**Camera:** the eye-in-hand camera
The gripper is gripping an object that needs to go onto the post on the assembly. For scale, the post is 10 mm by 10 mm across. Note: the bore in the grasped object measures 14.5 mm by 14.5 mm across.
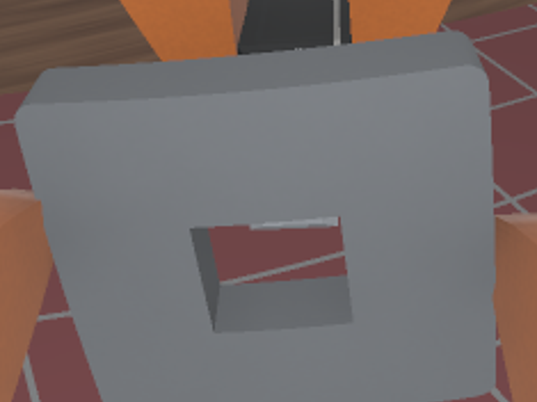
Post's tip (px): (289, 201)
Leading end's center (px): (276, 231)
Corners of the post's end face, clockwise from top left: (256, 178), (317, 175), (322, 223), (262, 226)
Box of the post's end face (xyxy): [256, 175, 322, 226]
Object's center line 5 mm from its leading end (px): (274, 259)
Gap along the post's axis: 3 mm
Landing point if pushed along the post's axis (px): (277, 217)
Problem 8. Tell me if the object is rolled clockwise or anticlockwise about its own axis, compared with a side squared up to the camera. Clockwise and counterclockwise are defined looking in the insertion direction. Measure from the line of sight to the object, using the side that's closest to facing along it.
Anticlockwise
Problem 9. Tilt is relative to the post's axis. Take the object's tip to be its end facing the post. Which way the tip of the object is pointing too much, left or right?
It points too much to the left.
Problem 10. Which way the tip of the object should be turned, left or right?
It should be turned to the right.
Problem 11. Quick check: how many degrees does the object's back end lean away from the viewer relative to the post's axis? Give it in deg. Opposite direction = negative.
0
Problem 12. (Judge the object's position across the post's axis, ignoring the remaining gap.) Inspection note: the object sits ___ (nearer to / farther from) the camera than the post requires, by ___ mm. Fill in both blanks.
Farther from, 2 mm
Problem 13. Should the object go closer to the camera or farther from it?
Closer
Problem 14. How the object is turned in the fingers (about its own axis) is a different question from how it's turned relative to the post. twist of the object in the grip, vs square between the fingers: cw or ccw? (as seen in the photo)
ccw
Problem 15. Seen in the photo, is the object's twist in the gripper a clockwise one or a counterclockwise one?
It's a counterclockwise twist.
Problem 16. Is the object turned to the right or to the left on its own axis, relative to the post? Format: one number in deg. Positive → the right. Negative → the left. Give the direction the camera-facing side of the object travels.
-2
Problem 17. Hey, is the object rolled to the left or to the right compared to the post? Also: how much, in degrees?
Left, 2°
